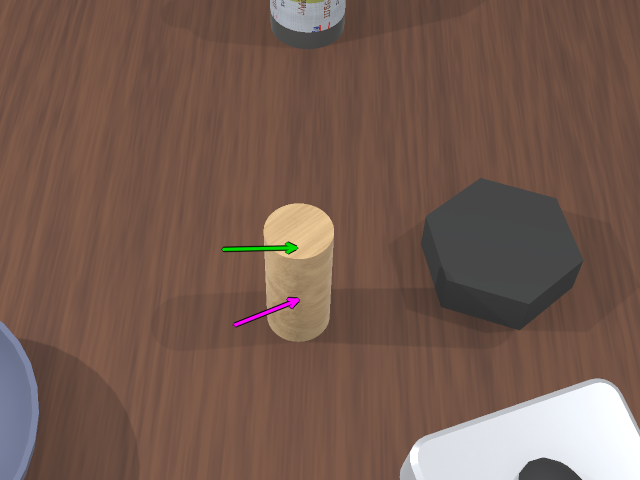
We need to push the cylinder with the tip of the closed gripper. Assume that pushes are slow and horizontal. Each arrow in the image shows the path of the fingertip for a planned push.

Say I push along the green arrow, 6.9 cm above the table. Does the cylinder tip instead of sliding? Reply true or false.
true
